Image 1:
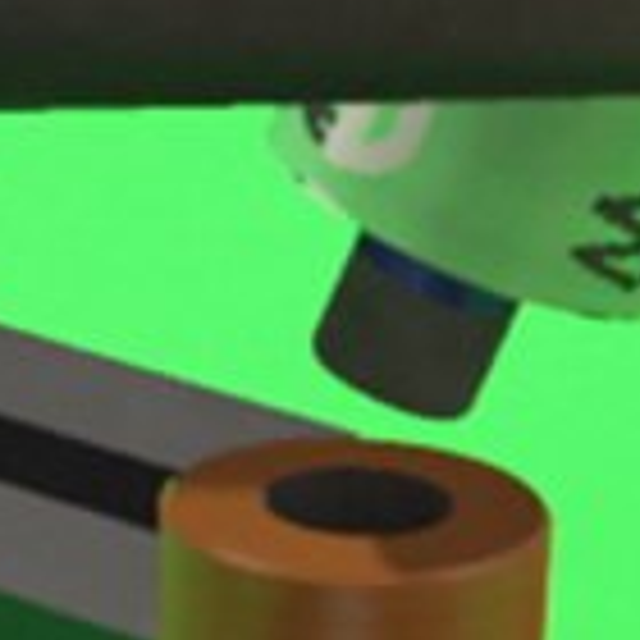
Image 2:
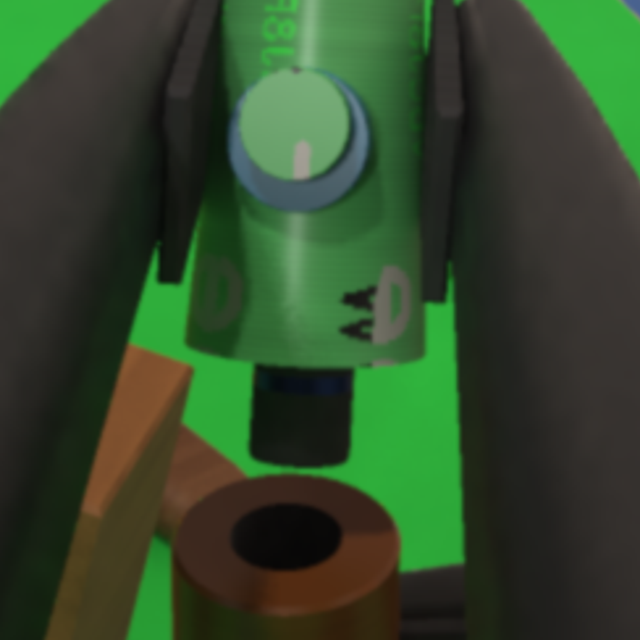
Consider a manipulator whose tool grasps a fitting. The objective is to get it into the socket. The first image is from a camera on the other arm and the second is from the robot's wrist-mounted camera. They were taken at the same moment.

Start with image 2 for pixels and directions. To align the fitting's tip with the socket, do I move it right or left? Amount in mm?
1 mm left
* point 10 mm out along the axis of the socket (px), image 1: [368, 285]
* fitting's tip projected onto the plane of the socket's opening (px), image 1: [382, 508]
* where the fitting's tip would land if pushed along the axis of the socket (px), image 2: [298, 528]
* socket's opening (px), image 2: [286, 536]
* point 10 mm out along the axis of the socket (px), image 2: [287, 416]
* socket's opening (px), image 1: [358, 501]

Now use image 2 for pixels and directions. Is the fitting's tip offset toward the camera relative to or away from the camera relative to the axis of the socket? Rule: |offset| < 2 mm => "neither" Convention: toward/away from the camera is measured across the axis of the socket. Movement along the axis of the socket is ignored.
neither

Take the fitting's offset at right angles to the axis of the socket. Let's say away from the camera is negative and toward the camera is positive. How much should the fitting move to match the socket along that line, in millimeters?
+1 mm

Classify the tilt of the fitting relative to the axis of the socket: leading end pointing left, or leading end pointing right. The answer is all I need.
left
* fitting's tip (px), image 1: [388, 379]

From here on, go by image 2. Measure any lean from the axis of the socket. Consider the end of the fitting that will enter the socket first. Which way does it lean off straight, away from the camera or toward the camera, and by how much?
Toward the camera, 20°

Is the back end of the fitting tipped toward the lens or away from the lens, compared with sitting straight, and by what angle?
Away from the lens, 20°
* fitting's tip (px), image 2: [298, 457]
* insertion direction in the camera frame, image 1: [-0.05, 0.95, 0.32]
